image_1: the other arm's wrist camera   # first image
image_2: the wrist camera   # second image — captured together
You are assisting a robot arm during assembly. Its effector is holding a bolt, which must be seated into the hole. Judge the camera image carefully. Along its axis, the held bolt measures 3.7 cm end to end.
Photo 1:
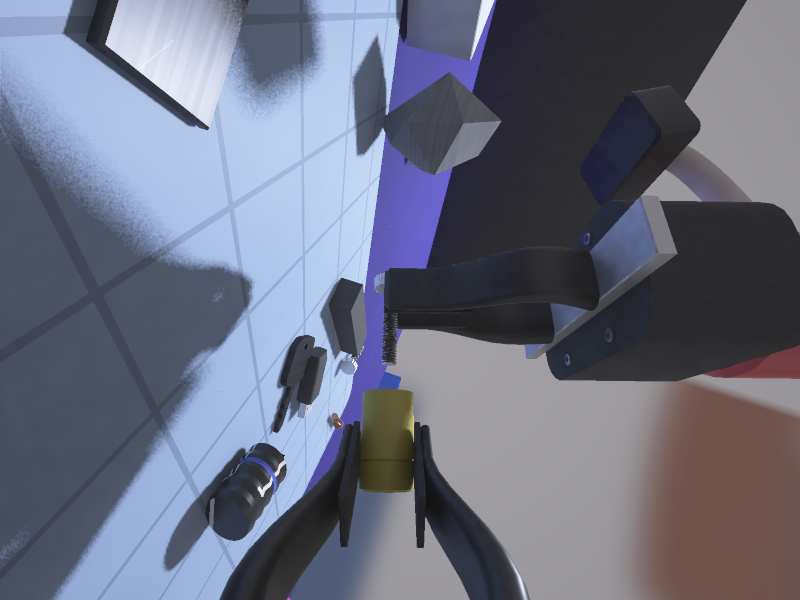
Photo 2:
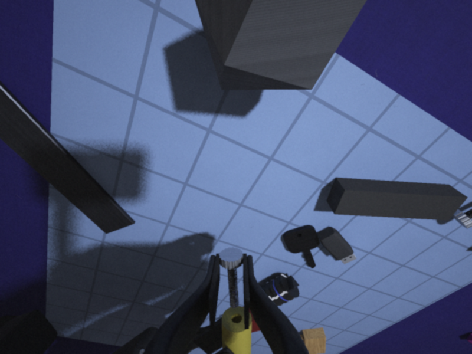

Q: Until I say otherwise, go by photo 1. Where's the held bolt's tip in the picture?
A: [389, 364]
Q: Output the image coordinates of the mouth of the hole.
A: [388, 393]
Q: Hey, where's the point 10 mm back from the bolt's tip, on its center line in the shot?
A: [389, 339]
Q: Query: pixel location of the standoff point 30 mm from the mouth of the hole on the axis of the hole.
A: [390, 320]
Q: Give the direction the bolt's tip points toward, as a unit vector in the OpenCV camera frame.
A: [-0.02, 0.93, -0.35]
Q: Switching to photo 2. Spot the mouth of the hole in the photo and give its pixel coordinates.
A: [236, 318]
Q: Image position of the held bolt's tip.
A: [234, 304]
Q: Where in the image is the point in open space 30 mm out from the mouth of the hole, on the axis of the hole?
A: [236, 279]
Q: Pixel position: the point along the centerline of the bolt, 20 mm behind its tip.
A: [232, 278]
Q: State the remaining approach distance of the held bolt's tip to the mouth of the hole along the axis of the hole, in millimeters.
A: 11.0 mm
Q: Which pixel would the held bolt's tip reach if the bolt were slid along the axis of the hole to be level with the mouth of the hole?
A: [234, 318]
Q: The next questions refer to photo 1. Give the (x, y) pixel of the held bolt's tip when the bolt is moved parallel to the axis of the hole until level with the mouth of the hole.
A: [388, 392]
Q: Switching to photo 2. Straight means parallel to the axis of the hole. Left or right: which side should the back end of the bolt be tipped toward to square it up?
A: Right
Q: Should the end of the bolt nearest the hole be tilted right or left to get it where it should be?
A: left
